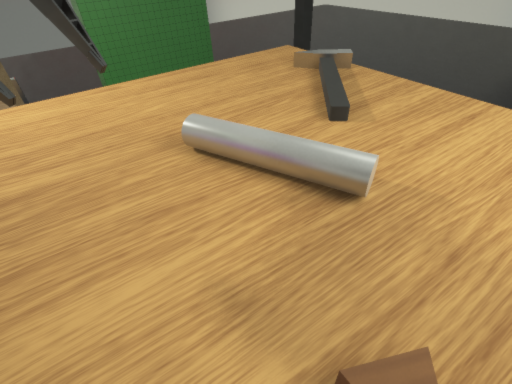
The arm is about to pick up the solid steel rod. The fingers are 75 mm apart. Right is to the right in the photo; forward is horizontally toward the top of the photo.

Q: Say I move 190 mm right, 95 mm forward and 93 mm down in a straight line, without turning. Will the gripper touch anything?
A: Yes
